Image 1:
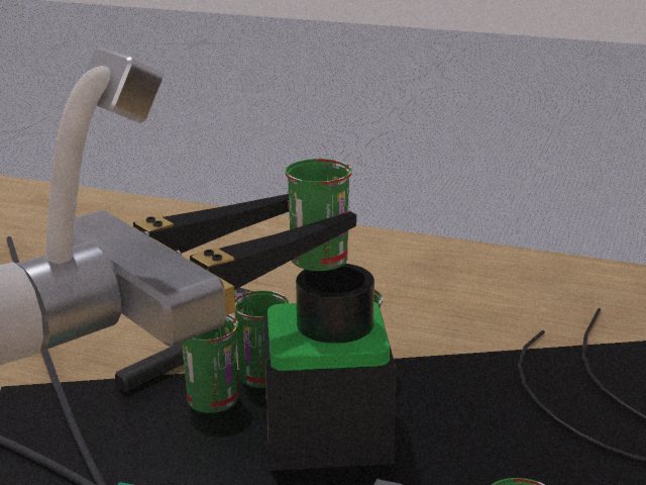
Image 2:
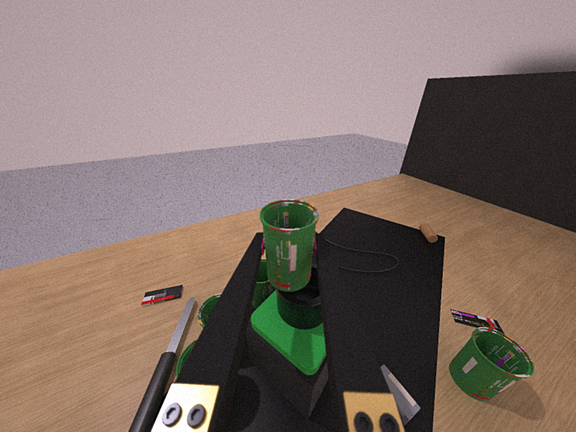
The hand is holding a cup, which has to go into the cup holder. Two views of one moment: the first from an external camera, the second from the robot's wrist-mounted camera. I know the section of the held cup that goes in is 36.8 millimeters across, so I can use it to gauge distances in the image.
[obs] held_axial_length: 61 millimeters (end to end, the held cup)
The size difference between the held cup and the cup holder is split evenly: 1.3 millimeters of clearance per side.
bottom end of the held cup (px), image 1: [319, 258]
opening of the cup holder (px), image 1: [335, 279]
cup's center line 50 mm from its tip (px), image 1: [318, 186]
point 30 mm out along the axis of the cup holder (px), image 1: [335, 236]
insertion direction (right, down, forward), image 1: [0.01, 0.91, 0.42]
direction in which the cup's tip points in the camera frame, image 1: [0.01, 0.91, 0.42]
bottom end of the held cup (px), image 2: [289, 273]
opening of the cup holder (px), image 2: [304, 280]
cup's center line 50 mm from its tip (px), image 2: [289, 225]
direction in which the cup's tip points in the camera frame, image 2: [0.00, 0.85, 0.52]
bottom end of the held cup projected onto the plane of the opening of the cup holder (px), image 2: [289, 282]
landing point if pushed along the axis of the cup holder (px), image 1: [319, 273]
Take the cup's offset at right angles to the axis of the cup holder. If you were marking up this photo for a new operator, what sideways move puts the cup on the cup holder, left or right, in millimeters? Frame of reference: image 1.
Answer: Right, 10 mm
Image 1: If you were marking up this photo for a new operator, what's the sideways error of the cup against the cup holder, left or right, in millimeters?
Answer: Left, 10 mm
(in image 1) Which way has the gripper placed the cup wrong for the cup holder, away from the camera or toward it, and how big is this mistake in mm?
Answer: Away from the camera, 9 mm.
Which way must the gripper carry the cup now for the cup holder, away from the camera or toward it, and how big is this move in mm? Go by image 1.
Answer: Toward the camera, 9 mm.
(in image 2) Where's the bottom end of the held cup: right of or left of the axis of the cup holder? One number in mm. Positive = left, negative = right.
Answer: +13
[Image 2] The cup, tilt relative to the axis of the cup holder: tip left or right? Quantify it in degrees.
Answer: 0°
